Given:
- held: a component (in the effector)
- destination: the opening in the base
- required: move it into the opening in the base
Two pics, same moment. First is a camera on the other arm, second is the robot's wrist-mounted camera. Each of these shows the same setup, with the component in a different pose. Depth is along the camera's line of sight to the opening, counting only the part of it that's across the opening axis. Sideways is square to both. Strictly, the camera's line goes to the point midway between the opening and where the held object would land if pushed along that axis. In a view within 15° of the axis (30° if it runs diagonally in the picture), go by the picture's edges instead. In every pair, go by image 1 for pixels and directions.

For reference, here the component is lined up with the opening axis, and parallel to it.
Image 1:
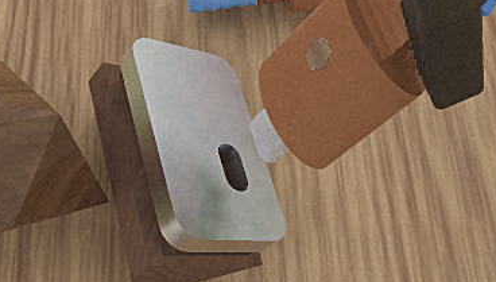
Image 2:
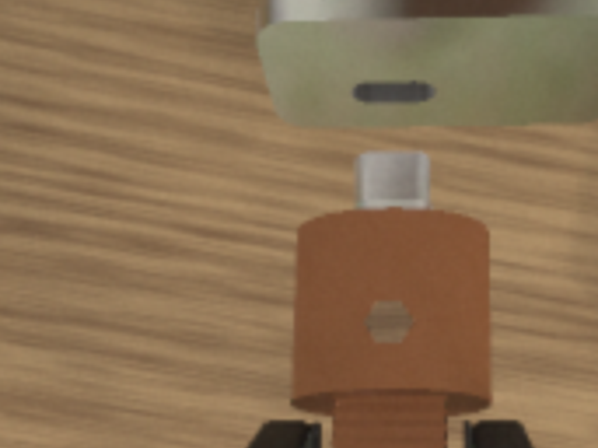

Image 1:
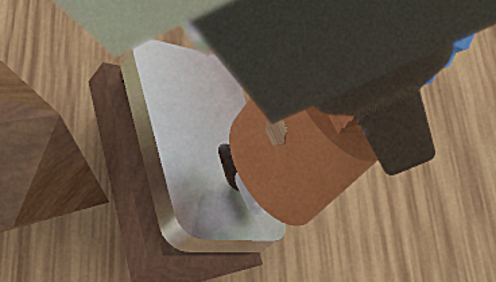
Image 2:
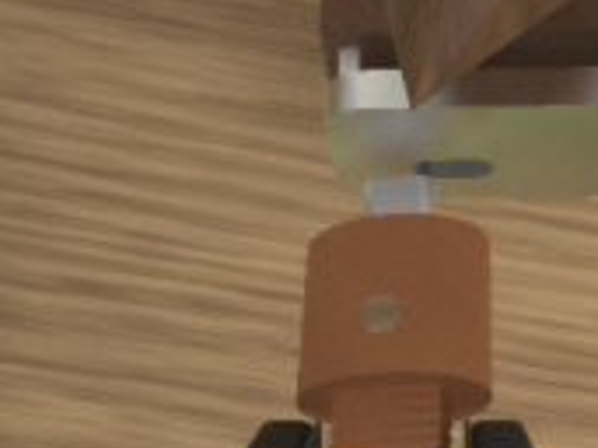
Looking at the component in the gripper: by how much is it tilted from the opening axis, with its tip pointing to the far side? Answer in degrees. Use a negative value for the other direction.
10
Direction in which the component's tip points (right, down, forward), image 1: [-0.44, 0.48, 0.76]

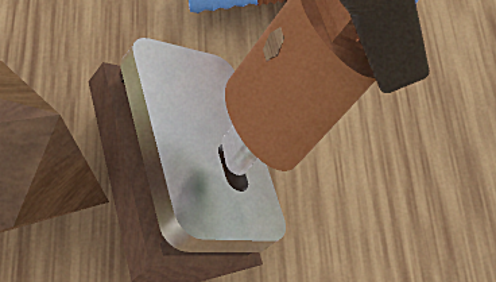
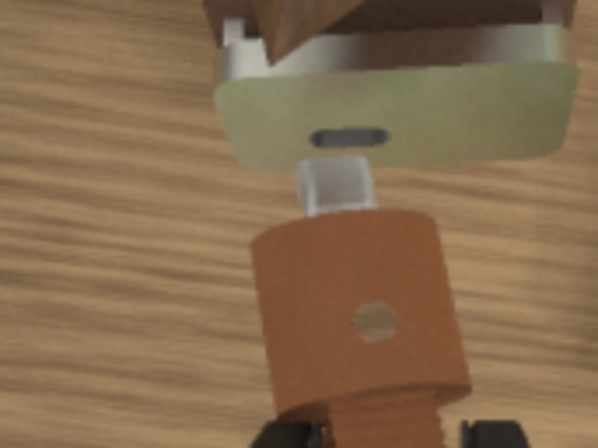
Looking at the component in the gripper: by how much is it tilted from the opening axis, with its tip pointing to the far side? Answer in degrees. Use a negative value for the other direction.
-5
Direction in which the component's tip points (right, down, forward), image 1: [-0.55, 0.61, 0.57]

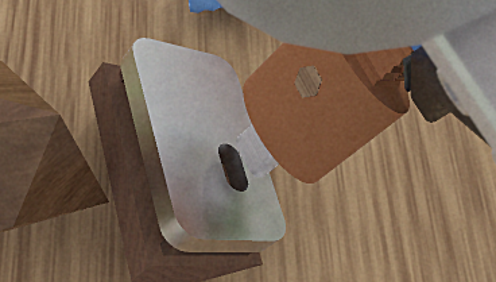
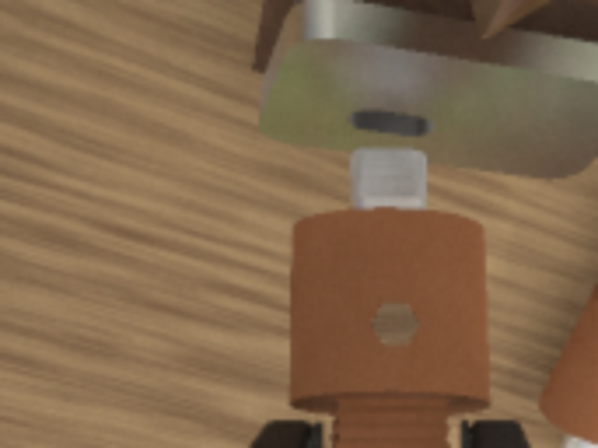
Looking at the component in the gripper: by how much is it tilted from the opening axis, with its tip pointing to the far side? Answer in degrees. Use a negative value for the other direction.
-2
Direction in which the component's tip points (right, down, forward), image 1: [-0.62, 0.51, 0.60]

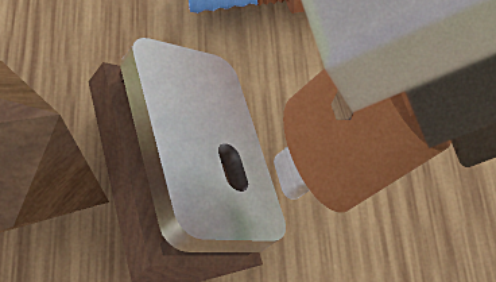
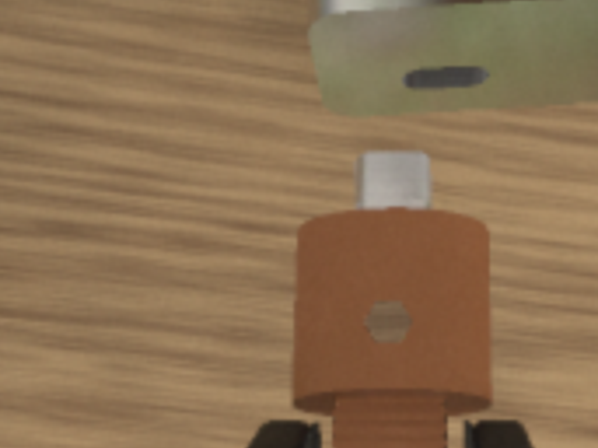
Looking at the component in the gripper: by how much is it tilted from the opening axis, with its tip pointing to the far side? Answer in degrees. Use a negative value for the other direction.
3
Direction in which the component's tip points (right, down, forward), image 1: [-0.59, 0.44, 0.68]
